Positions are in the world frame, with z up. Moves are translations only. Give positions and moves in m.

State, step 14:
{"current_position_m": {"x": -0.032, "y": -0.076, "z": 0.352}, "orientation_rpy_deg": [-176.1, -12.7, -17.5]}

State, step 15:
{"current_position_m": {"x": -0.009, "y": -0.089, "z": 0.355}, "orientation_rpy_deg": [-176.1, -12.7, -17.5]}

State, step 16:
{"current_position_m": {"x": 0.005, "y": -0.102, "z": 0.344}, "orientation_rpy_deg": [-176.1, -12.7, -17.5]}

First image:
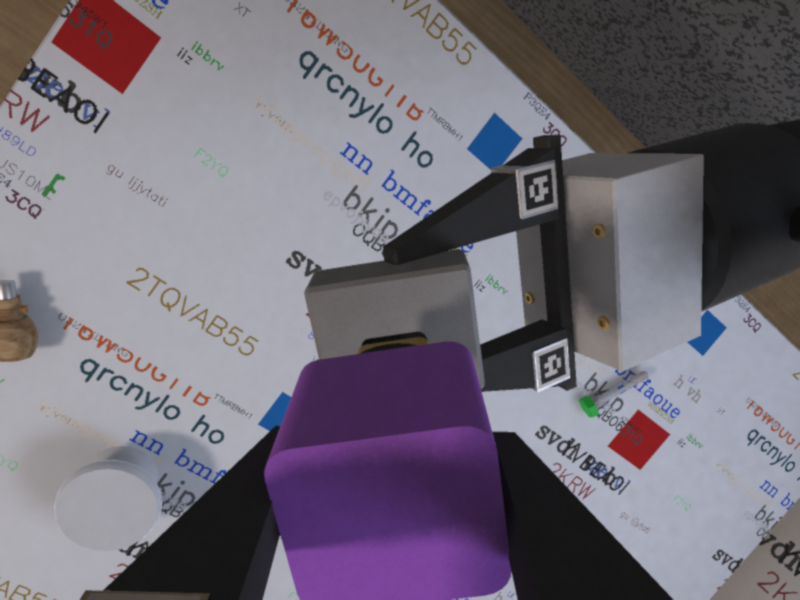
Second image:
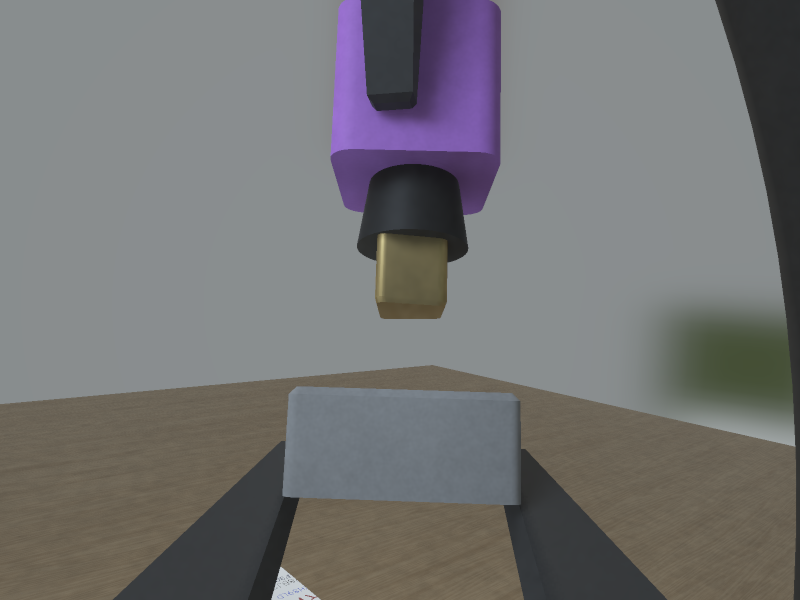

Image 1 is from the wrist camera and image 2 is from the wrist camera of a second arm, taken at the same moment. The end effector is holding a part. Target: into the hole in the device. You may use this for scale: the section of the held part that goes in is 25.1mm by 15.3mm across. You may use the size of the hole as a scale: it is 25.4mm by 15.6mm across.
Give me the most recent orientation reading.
[-176.1, -12.7, -17.5]
